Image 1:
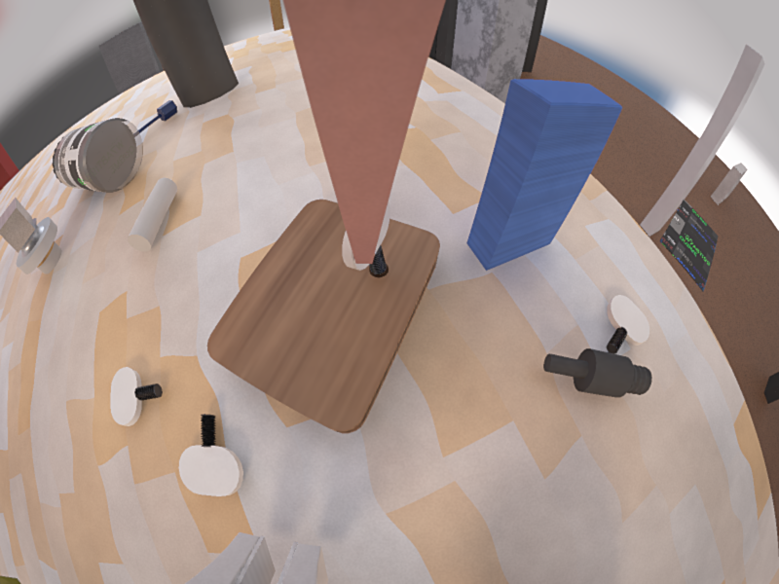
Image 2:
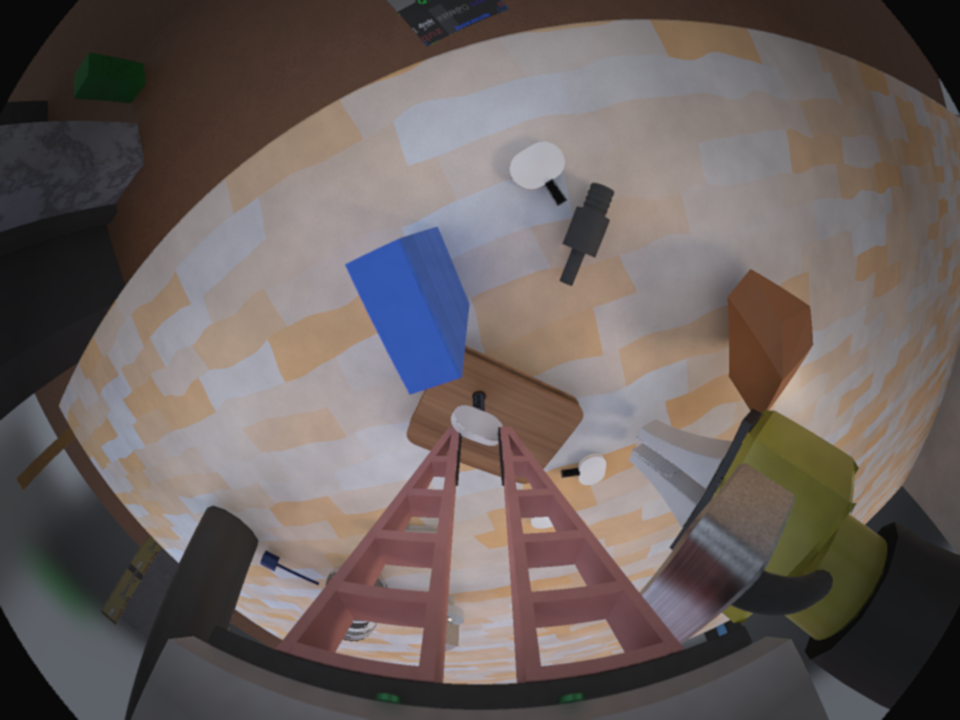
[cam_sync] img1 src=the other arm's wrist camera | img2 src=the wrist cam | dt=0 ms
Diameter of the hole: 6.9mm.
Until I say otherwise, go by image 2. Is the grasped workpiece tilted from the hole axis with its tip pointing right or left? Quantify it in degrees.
0°

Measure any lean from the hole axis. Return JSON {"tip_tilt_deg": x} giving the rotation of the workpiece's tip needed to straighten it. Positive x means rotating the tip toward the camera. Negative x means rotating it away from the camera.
{"tip_tilt_deg": -7}

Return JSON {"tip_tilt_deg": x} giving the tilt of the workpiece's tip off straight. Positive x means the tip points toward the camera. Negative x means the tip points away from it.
{"tip_tilt_deg": 7}
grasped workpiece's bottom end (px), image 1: x=378, y=268
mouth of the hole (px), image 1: x=378, y=269
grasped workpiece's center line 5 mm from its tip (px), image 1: x=376, y=260
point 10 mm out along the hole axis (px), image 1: x=378, y=252
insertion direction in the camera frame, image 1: [0.00, 0.51, 0.86]
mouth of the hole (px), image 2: x=479, y=396
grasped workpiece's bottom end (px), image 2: x=478, y=397
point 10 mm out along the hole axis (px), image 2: x=479, y=407
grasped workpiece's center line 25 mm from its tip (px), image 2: x=478, y=432
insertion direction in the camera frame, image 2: [0.00, -0.42, 0.91]
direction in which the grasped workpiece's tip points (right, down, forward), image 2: [0.00, -0.53, 0.85]
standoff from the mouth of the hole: 0.4 mm
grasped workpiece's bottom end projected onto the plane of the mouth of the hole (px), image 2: x=478, y=396
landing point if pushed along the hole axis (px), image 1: x=378, y=268

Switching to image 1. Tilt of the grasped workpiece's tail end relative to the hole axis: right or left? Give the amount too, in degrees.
left, 7°
